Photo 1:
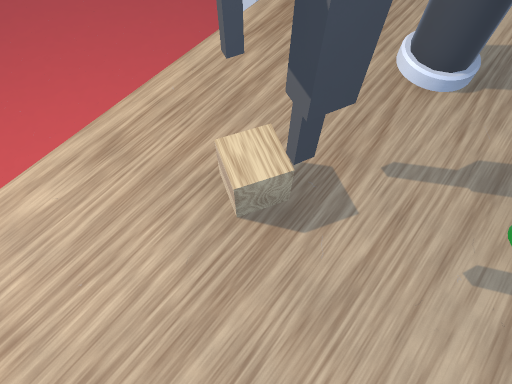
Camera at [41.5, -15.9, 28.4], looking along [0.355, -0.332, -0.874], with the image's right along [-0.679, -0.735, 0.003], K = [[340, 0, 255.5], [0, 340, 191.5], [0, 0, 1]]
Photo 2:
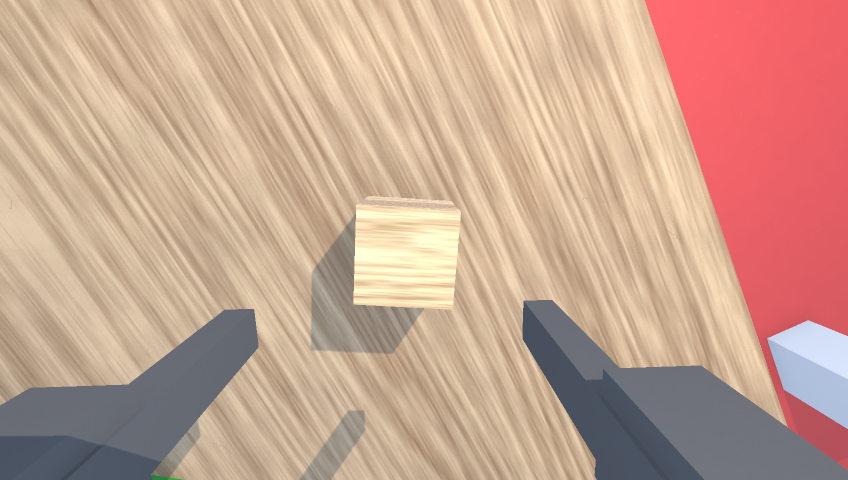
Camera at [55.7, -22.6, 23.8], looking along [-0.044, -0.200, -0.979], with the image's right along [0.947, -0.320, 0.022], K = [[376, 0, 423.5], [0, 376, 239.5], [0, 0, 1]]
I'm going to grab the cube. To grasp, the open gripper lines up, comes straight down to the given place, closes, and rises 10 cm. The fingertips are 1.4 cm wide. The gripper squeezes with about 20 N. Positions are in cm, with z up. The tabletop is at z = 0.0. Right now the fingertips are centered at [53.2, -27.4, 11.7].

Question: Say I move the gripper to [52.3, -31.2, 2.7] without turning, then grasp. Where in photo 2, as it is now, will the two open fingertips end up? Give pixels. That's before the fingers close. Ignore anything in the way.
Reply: [331, 322] and [483, 317]

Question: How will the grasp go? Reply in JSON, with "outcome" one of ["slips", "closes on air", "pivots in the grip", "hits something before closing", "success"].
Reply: {"outcome": "closes on air"}

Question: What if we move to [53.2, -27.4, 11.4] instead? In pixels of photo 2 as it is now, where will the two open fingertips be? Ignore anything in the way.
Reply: [260, 323] and [519, 315]

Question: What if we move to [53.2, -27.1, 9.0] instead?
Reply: [281, 292] and [502, 286]

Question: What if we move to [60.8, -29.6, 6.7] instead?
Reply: [467, 272] and [656, 266]
